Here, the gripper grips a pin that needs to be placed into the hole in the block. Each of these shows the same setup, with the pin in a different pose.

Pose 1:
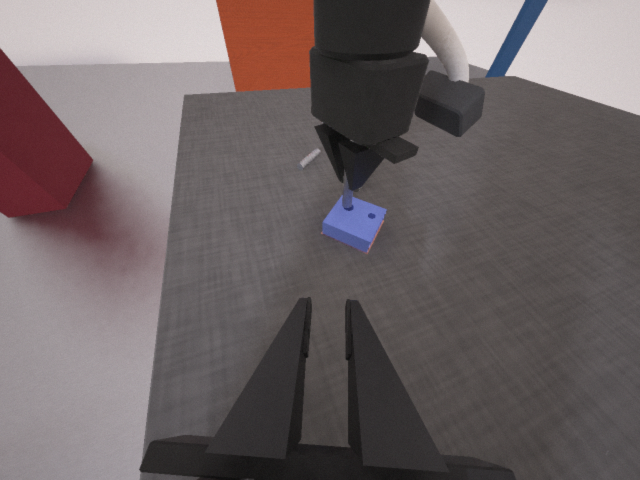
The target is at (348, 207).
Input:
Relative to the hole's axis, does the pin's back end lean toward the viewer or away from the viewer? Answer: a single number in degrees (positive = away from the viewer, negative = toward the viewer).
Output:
+2
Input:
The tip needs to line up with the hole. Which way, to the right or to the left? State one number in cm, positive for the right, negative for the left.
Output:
+0.2
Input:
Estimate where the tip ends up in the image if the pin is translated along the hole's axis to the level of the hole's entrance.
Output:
(346, 207)

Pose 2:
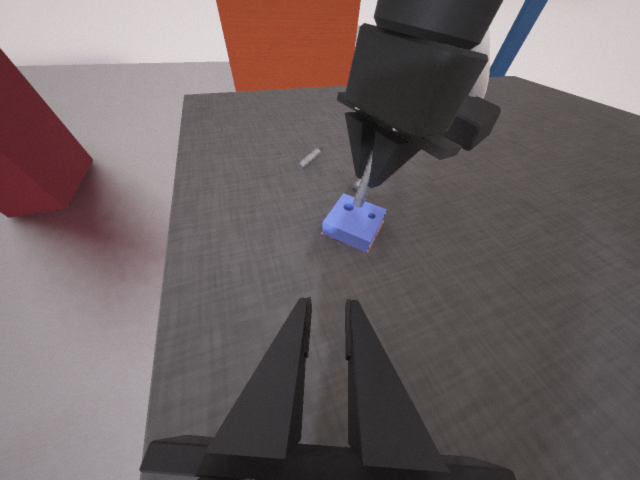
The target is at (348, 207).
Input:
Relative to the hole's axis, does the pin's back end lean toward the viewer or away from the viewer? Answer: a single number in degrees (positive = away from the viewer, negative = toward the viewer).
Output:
+8
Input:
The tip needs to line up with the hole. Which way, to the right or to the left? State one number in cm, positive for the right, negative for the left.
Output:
-0.8
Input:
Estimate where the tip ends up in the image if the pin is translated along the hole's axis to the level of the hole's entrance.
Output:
(355, 213)

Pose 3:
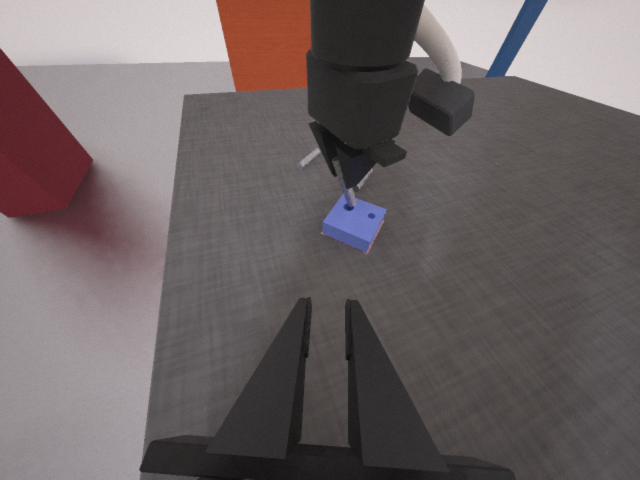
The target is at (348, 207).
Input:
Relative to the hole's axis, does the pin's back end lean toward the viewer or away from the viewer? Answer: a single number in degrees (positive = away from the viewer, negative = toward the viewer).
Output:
+8
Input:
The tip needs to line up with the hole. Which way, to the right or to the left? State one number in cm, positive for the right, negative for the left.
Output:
-0.3
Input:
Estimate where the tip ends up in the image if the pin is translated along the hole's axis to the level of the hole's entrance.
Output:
(352, 205)
